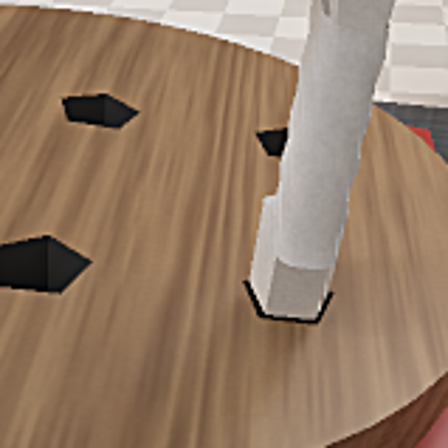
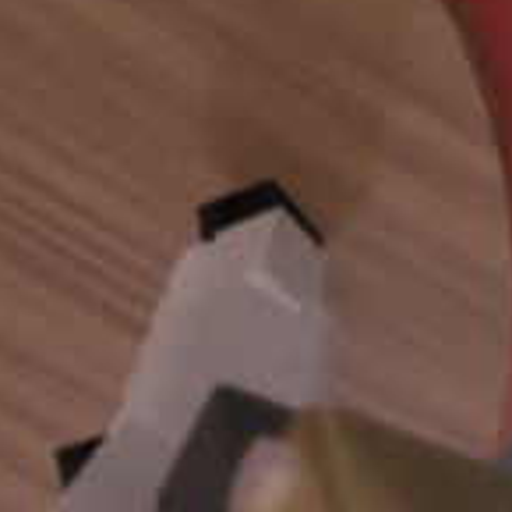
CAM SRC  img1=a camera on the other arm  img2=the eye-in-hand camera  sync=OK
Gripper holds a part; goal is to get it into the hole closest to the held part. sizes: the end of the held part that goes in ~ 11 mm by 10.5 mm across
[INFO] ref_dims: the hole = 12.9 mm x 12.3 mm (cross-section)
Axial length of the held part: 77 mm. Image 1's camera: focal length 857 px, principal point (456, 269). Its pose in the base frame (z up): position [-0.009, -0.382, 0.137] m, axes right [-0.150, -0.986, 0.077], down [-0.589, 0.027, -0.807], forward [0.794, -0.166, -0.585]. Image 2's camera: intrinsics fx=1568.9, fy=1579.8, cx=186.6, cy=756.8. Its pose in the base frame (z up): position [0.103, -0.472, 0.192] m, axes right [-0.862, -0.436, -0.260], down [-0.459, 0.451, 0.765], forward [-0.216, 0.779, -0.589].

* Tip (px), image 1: (289, 296)
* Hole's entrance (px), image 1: (289, 296)
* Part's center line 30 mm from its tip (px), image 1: (332, 97)
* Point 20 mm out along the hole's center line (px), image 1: (315, 173)
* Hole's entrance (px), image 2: (256, 243)
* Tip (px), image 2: (269, 261)
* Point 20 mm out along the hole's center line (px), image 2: (226, 339)
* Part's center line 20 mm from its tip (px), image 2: (240, 359)
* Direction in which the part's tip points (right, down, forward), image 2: [0.17, -0.66, 0.73]
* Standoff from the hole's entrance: 1.4 mm
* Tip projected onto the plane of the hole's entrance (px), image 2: (271, 255)
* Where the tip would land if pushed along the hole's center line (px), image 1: (287, 304)
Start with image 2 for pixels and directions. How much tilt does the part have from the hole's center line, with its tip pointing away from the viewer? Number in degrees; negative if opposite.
0
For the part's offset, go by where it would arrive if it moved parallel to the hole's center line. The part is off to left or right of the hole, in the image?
Right
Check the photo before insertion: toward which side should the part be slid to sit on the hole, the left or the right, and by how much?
The left, 1.7 mm
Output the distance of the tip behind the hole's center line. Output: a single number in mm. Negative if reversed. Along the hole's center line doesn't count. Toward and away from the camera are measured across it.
0.6
